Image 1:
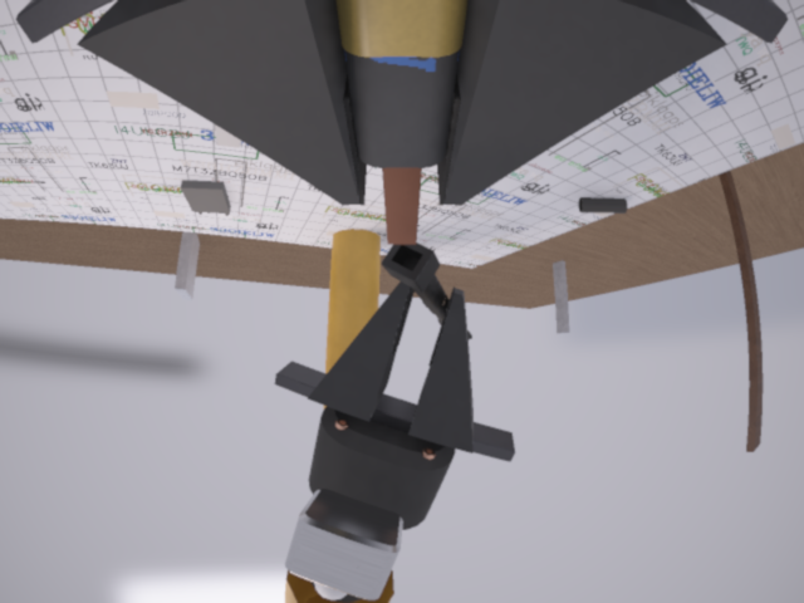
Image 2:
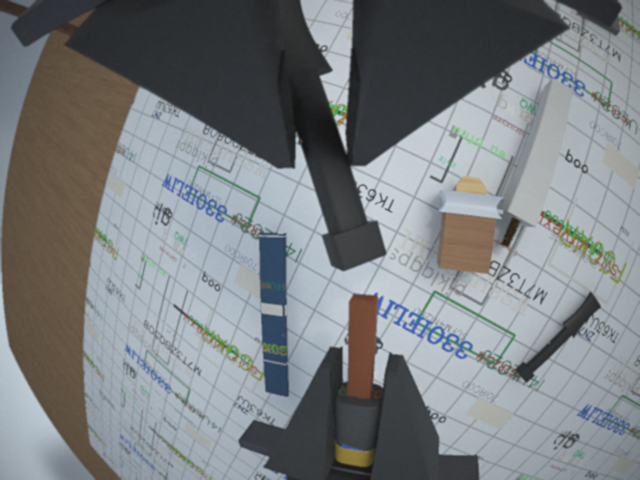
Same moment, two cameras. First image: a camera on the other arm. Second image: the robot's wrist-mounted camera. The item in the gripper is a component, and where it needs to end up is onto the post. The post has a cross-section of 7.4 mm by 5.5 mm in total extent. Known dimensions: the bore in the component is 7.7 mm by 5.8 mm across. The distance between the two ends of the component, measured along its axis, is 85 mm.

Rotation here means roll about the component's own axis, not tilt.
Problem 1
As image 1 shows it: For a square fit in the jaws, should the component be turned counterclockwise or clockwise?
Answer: Counterclockwise

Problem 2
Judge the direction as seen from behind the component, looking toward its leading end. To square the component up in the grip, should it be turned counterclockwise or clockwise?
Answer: Clockwise

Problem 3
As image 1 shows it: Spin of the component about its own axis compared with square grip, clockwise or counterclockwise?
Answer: Clockwise
